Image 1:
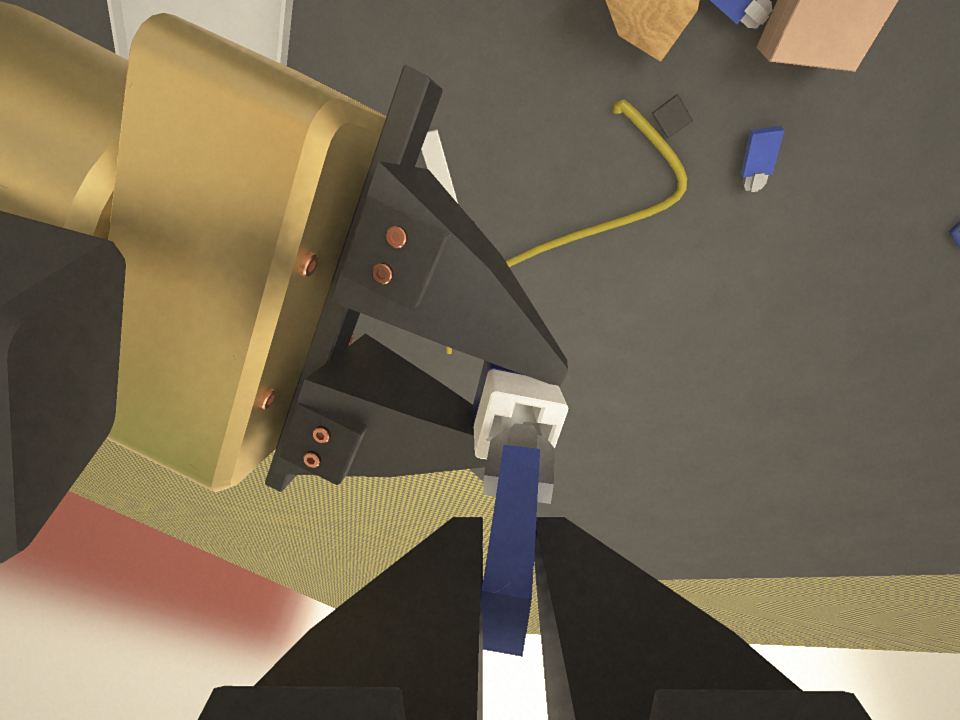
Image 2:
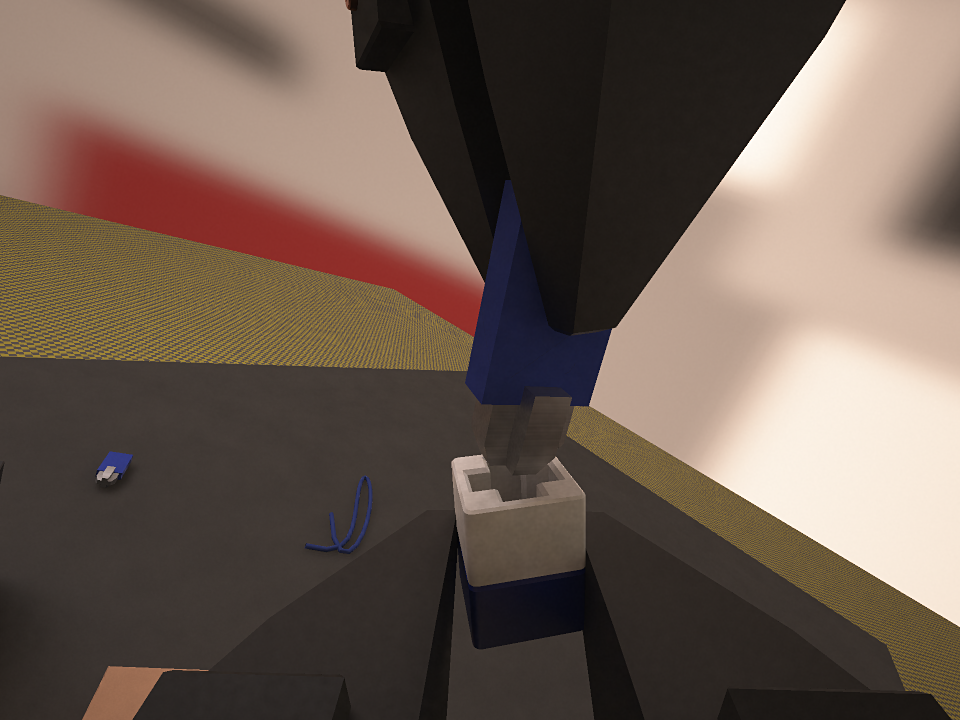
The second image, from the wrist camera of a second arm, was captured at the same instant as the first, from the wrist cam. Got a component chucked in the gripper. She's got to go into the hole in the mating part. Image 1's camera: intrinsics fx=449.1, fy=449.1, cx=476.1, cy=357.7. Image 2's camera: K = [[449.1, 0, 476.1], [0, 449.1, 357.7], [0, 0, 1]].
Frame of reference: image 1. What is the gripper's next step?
Swing the component's back end 13 deg right and 8 deg towards the camera, pivoting on its leading end. Twist it 11 deg clockwise, as seen from its back end. Then guide it straight in.
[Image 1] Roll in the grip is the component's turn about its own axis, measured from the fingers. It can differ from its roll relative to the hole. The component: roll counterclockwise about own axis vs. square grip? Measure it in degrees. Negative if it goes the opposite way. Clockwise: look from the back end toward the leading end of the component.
-2
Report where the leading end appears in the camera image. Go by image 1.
(522, 439)
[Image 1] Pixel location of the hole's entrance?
(520, 432)
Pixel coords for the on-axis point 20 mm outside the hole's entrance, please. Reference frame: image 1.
(533, 490)
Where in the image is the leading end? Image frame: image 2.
(511, 457)
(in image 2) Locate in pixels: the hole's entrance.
(512, 474)
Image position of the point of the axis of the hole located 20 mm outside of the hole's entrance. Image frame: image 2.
(507, 353)
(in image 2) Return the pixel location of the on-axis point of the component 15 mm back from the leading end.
(533, 371)
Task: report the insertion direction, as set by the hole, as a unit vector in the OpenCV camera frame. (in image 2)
[0.06, 0.97, 0.22]
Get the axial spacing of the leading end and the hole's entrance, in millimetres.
3
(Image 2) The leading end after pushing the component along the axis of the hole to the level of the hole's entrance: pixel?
(512, 474)
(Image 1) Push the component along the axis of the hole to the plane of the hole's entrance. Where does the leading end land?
(521, 432)
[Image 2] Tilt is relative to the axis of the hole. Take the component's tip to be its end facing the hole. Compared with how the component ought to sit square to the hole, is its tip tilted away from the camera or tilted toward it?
Away from the camera
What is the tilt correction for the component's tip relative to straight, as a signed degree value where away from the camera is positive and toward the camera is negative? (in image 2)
-5°
